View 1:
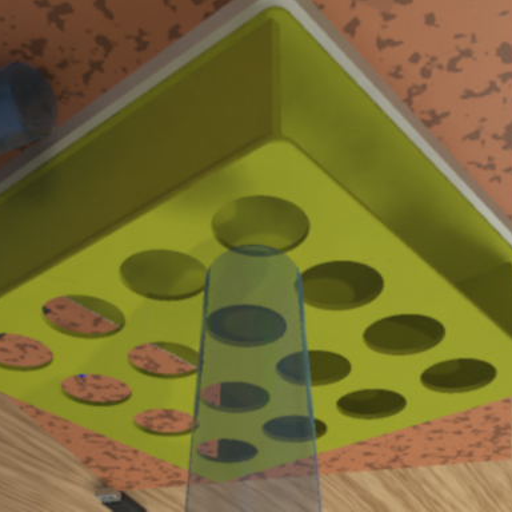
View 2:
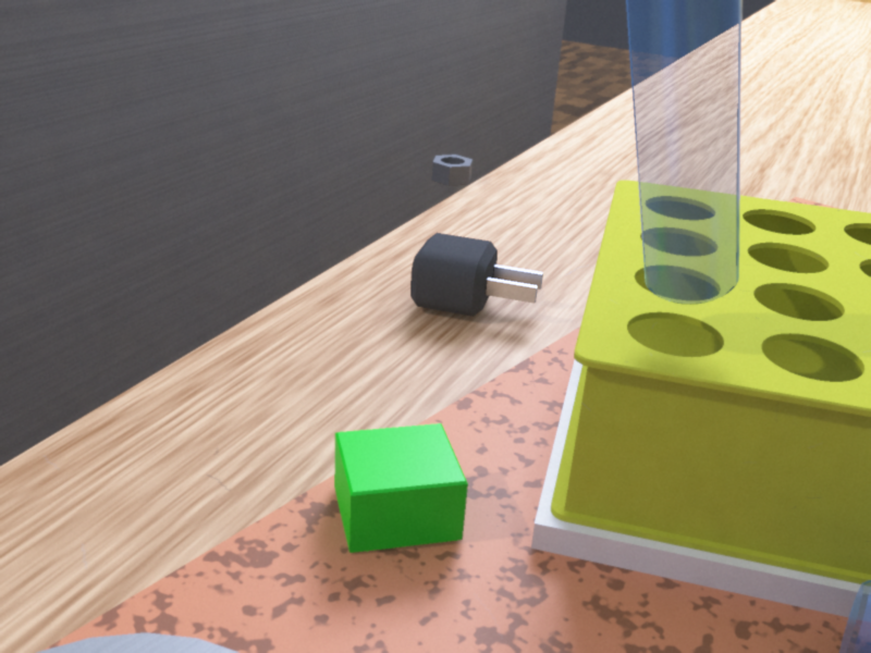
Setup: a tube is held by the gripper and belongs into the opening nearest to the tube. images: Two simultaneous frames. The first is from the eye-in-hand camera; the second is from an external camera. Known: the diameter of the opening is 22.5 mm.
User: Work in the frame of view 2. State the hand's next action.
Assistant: Swing the tube's rear end 10.8° to the right and 14.0° further from the camera, pivoting on its tip. Move the tube 1.1 mm to the left and 0.9 mm further from the camera. Then guide it straight in.
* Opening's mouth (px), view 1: [260, 227]
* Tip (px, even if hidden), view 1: [253, 281]
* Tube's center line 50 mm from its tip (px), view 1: [253, 482]
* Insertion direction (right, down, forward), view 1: [0.01, -0.75, 0.66]
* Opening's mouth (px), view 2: [675, 333]
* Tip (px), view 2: [691, 279]
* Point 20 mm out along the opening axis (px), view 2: [691, 255]
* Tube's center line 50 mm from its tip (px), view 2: [685, 70]
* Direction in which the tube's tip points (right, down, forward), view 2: [0.19, 0.78, 0.59]
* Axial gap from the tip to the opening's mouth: 14.6 mm
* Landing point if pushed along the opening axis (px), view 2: [679, 336]
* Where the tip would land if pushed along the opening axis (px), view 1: [254, 227]
